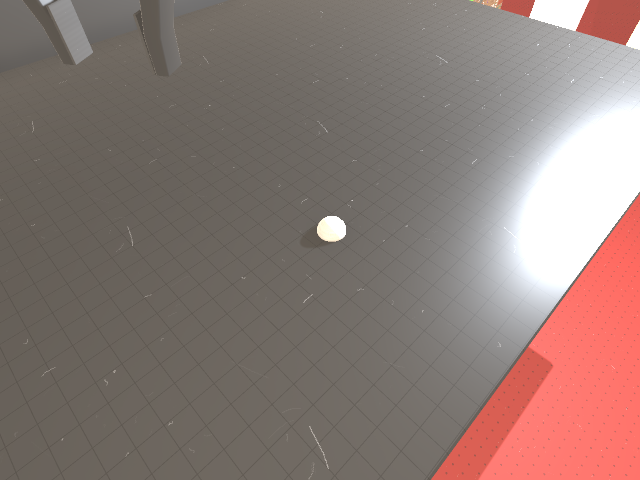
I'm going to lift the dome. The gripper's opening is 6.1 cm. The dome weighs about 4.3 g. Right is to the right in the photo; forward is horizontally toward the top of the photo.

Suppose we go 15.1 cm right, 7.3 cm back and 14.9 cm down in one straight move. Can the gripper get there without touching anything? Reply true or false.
true
